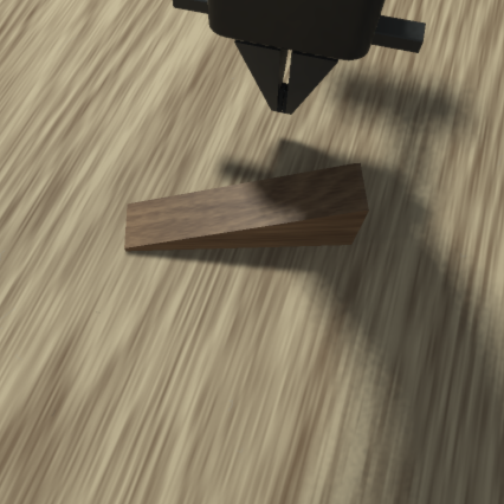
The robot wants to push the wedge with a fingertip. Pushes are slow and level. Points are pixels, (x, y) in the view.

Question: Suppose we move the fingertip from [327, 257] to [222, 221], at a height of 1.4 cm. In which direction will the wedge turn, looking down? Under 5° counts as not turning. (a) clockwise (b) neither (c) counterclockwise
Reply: a
